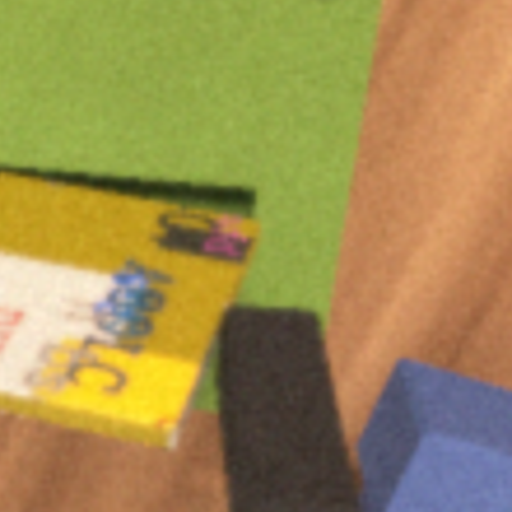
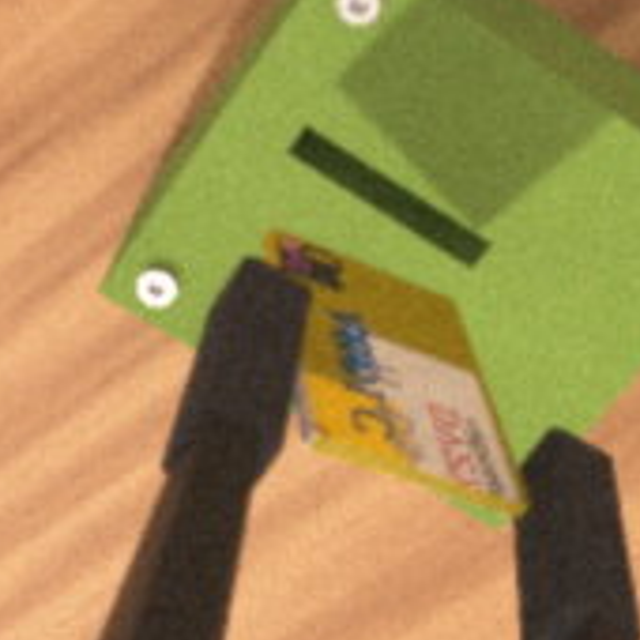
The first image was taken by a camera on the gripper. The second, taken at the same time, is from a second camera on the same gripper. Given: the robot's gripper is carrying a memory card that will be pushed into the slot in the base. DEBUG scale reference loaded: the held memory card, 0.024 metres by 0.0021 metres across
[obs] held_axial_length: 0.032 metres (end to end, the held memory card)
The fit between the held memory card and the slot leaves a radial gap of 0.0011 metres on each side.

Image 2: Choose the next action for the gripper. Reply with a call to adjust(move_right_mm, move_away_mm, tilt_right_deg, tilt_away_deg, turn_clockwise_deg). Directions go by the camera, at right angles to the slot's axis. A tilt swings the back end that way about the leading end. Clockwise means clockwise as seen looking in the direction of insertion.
adjust(2.4, -4.0, -14, -7, 3)
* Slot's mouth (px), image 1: (117, 195)
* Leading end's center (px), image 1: (126, 205)
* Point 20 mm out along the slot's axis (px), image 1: (120, 308)
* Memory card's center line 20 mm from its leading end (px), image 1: (61, 319)
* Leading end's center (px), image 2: (360, 269)
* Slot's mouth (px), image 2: (390, 198)
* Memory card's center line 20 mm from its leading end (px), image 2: (396, 390)
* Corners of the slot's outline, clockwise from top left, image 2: (306, 124), (492, 243), (471, 269), (286, 152)
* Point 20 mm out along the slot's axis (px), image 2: (382, 282)
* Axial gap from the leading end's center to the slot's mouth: 10.5 mm
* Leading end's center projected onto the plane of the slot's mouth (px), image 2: (366, 226)
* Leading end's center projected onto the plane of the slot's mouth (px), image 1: (125, 152)
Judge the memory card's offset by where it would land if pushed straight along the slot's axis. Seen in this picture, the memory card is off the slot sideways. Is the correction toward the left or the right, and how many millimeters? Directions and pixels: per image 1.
Toward the left, 0.8 mm
